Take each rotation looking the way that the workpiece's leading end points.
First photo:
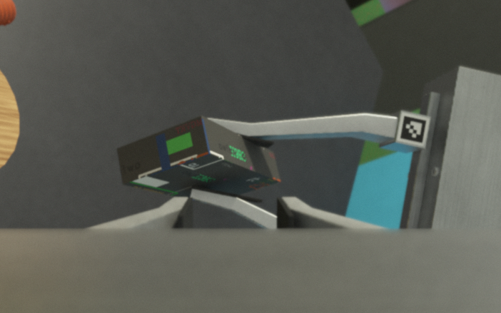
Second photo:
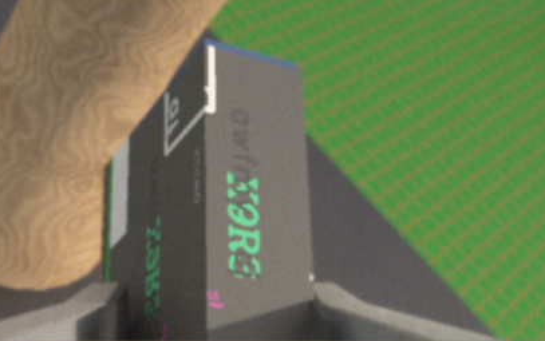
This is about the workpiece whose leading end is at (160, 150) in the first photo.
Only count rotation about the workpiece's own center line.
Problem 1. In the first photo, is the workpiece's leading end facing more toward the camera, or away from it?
Toward

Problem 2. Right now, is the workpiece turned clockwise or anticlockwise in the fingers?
Clockwise

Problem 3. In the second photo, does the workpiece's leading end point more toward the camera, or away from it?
Away
